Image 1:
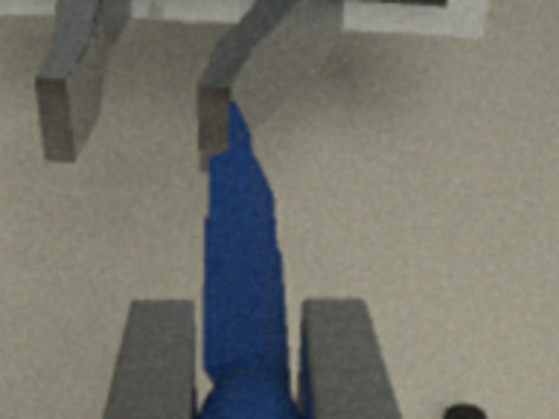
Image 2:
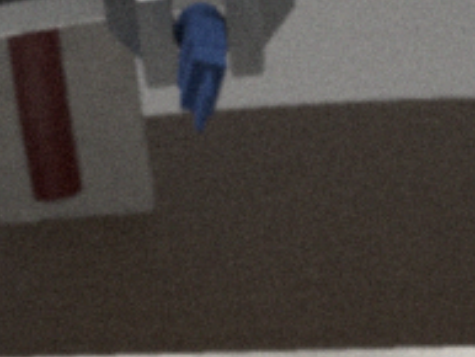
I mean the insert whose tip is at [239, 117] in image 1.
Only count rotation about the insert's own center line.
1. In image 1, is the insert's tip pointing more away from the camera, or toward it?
Away

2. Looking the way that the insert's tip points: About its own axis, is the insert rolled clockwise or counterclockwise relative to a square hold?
Counterclockwise
